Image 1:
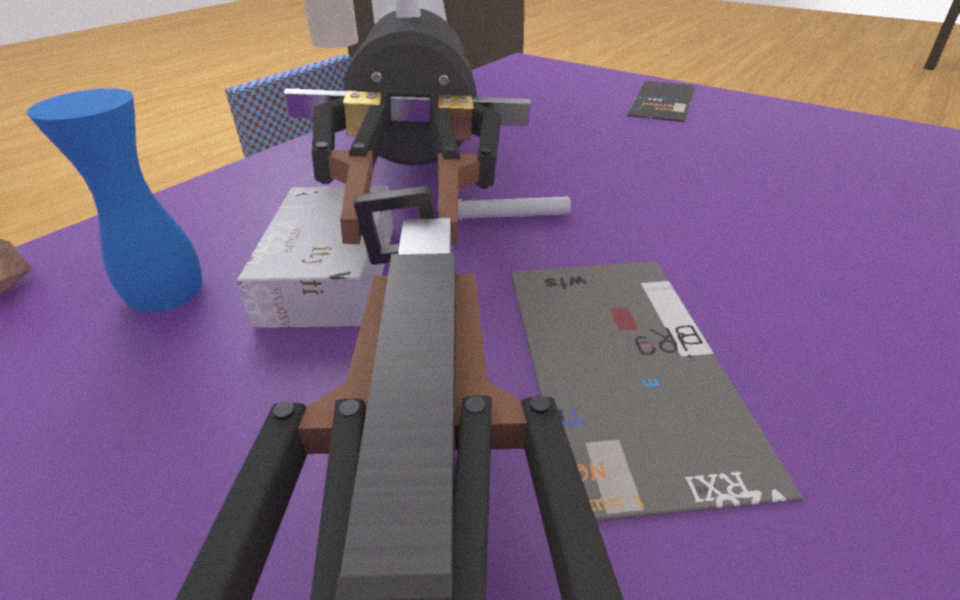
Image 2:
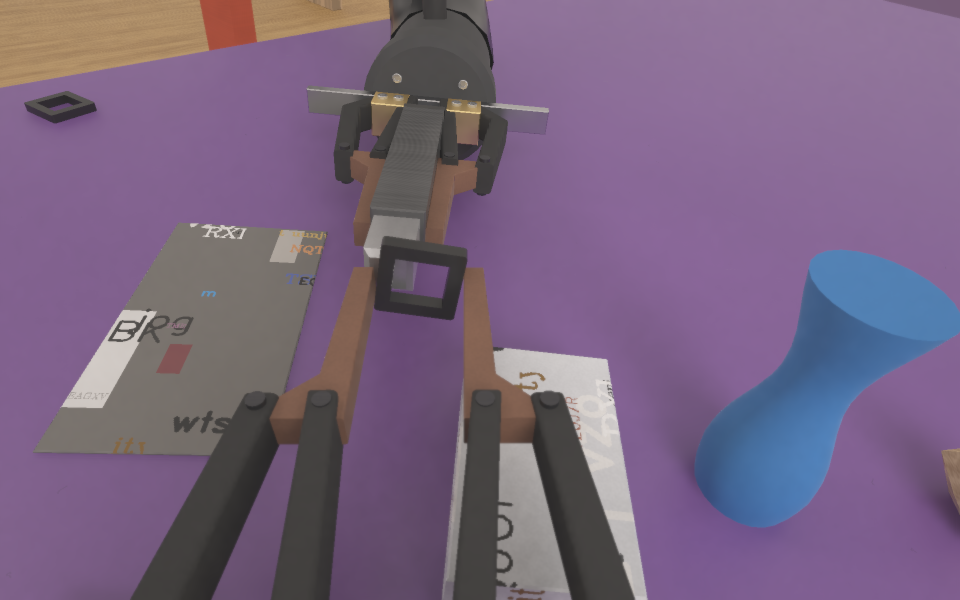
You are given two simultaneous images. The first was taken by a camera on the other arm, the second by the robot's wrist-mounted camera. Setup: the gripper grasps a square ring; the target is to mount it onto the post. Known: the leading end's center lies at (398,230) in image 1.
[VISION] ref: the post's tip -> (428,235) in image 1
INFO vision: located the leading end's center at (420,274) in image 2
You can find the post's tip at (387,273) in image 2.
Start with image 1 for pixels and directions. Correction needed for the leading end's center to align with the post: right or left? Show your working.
Leading end at (398,230), post at (428,235)
Gap along the axis ≈ 1.0 mm
Pushed straight on, it lands at (398,232)
Its miss has a component of 30.2 px left
Scale that way ≈ 2.93 px/mm
Offset = 30.2 / 2.93 = 10.3 mm
So: right
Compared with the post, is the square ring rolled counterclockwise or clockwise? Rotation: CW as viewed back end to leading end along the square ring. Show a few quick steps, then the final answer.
Across its leading end, its midline runs from (362,235) to (435,225)
Matched to the post, that would run from (361,232) to (436,229)
So it's rolled about 6° clockwise
So: clockwise
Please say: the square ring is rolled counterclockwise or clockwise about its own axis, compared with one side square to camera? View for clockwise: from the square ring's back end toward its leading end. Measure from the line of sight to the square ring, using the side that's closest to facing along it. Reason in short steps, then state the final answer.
Across its leading end, its midline runs from (362,235) to (435,225)
Square to the camera, that would run from (360,226) to (435,234)
So it's rolled about 16° clockwise
So: clockwise
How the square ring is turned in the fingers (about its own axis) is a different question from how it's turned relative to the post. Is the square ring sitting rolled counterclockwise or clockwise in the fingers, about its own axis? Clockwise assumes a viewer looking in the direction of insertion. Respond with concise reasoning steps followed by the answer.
Across its leading end, its midline runs from (362,235) to (435,225)
Square in the fingers, that would run from (360,229) to (436,231)
So it's rolled about 10° clockwise
So: clockwise
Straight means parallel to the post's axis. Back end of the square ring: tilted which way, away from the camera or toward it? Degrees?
Away from the camera, 2°
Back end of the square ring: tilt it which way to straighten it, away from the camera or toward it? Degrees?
Toward the camera, 2°
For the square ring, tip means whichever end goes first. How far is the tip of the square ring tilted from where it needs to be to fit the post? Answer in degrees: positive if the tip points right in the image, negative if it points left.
+2°
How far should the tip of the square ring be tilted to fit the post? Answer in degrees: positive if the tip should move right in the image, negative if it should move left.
-2°
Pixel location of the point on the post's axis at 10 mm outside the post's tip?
(429,219)
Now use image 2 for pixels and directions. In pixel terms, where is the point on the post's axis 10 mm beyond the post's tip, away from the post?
(383,293)
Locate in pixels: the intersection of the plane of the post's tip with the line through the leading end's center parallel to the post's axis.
(420,272)
